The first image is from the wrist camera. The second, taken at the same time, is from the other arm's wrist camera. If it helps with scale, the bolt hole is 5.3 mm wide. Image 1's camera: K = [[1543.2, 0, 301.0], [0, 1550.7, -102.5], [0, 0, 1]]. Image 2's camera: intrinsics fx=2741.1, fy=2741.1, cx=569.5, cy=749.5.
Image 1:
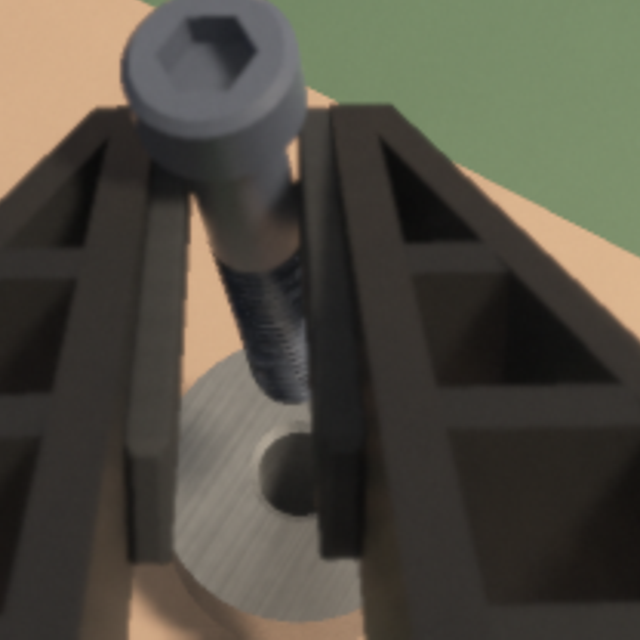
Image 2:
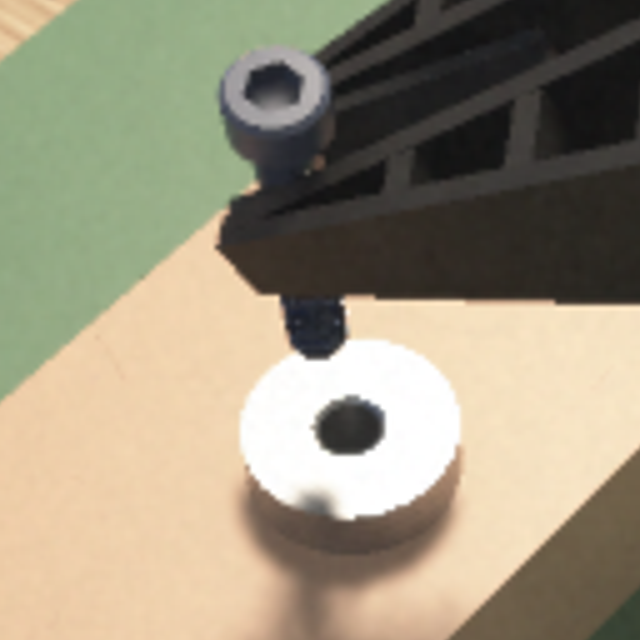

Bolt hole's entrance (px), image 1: [299, 470]
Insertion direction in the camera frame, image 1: [0.02, 0.66, 0.75]

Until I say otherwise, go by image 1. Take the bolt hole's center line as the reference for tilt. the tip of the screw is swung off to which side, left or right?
right

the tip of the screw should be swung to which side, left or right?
left
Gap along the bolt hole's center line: 11.7 mm
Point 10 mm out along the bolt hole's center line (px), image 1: [295, 402]
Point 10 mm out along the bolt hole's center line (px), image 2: [339, 351]
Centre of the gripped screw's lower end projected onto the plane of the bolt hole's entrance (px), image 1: [299, 447]
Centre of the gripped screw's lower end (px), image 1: [294, 365]
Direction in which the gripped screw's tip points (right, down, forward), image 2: [0.02, 0.41, 0.91]
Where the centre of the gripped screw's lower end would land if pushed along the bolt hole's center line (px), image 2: [332, 425]
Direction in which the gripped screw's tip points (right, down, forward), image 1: [0.12, 0.65, 0.75]
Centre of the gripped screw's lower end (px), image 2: [318, 335]
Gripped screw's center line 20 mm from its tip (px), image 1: [243, 186]

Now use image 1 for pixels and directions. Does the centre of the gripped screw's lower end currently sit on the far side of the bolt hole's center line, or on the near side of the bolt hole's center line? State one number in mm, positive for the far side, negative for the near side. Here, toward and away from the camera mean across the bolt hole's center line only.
1.5

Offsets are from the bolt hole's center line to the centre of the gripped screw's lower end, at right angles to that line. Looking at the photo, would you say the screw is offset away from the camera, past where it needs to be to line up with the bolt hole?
Yes
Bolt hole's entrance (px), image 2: [349, 426]
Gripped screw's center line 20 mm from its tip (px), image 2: [291, 183]

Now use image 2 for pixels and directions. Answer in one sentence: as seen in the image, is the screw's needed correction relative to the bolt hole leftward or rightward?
Its needed correction is rightward.

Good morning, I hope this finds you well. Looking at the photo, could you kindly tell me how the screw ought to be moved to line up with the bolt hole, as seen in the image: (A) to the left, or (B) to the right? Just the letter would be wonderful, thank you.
B
